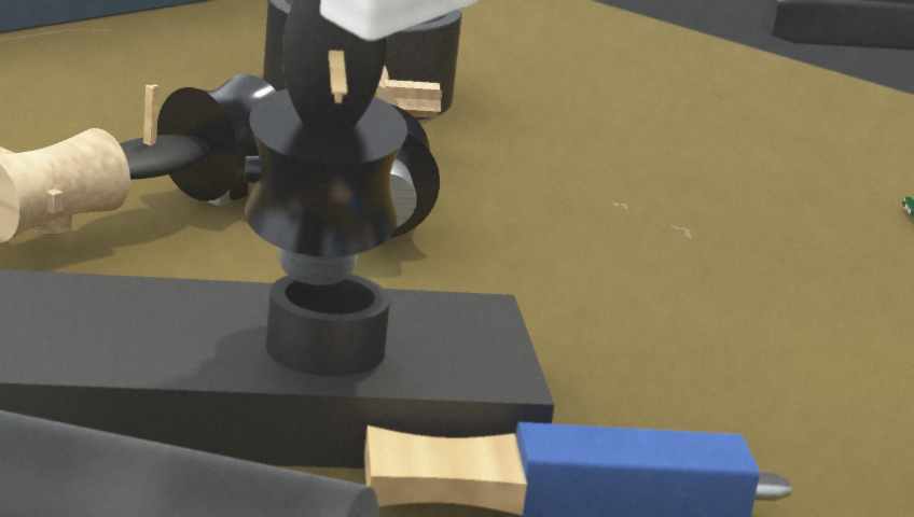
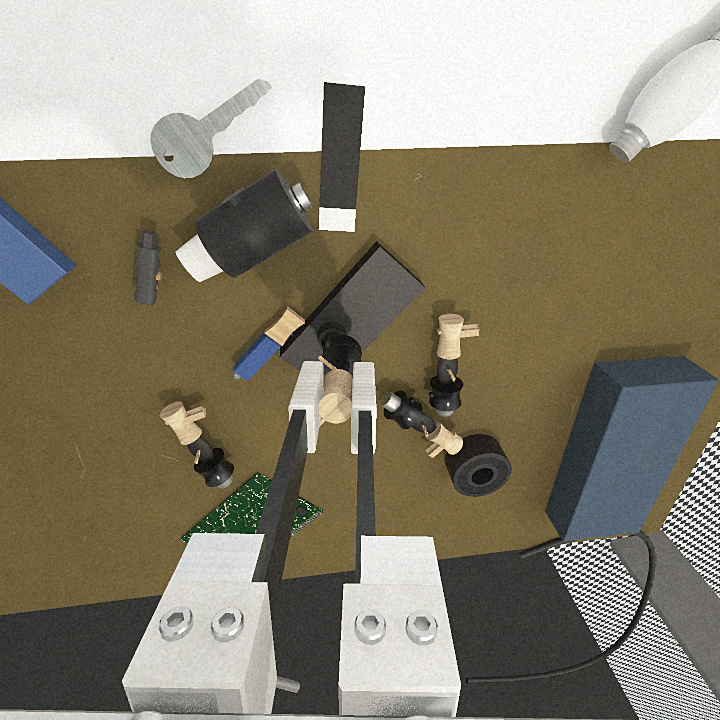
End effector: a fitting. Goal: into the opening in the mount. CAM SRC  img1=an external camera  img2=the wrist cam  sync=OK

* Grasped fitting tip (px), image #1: (317, 263)
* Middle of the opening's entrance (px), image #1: (330, 294)
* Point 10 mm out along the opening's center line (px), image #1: (336, 219)
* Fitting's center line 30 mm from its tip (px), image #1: (334, 50)
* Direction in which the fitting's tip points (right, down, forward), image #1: [-0.11, 0.82, 0.55]
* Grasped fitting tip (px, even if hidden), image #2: (343, 347)
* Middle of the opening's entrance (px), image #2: (332, 341)
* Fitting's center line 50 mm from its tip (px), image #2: (337, 394)
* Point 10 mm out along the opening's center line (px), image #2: (334, 351)
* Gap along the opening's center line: 2 mm
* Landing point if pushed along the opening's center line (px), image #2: (342, 345)
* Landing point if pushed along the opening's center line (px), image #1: (316, 276)
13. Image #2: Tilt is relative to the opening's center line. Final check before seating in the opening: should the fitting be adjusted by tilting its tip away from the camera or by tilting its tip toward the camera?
It should be adjusted by tilting its tip 9° toward the camera.
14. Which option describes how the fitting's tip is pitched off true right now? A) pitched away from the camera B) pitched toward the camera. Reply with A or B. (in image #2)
A
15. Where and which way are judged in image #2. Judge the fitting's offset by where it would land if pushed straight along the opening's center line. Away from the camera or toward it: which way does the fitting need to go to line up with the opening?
toward
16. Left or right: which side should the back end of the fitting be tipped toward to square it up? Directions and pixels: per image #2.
Right
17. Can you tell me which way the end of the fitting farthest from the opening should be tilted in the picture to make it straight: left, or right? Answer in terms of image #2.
Right
